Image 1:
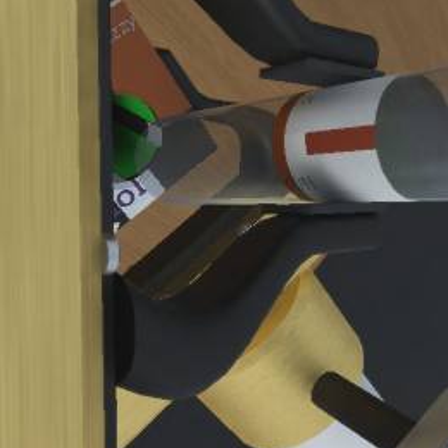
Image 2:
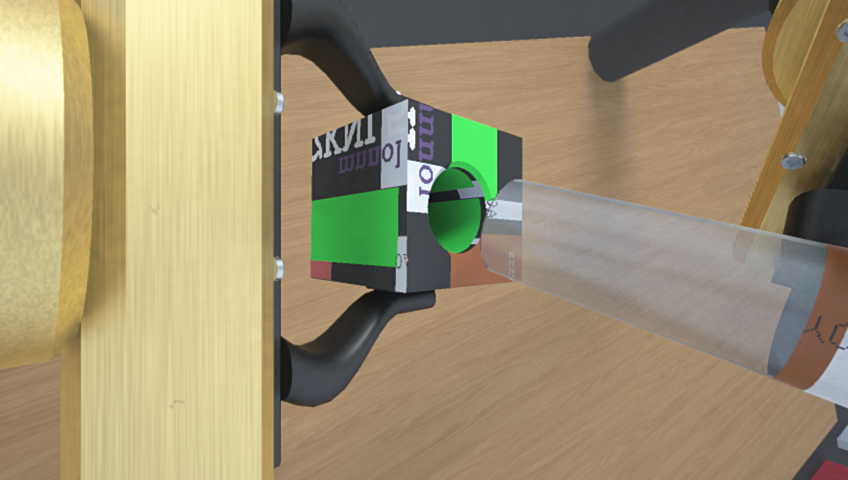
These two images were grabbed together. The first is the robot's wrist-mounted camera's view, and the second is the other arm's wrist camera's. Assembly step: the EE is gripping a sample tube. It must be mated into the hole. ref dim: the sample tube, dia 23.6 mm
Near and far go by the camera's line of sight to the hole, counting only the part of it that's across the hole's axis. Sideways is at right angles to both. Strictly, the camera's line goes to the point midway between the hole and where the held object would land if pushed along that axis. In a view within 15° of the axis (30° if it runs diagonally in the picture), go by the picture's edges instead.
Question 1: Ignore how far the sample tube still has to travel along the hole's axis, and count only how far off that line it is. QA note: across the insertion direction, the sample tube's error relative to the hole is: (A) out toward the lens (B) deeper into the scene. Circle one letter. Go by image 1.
B
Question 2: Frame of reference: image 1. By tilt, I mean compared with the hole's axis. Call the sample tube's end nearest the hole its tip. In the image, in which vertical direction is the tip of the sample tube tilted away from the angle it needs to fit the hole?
Down
